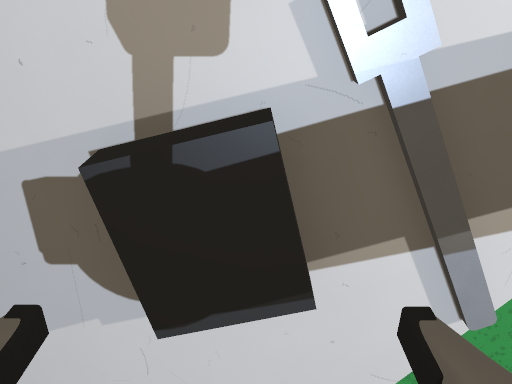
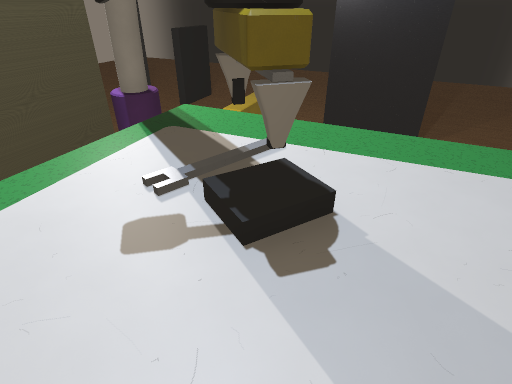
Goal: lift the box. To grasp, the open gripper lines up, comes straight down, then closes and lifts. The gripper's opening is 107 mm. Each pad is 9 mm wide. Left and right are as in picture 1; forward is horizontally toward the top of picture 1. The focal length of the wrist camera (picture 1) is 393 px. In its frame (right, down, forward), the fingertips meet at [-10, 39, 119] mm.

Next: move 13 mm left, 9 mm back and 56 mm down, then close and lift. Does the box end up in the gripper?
No

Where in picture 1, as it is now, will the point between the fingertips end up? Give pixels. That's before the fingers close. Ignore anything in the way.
[204, 246]

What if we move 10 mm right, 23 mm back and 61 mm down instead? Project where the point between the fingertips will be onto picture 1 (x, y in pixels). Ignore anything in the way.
[255, 265]

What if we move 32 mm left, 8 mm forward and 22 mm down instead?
[134, 258]
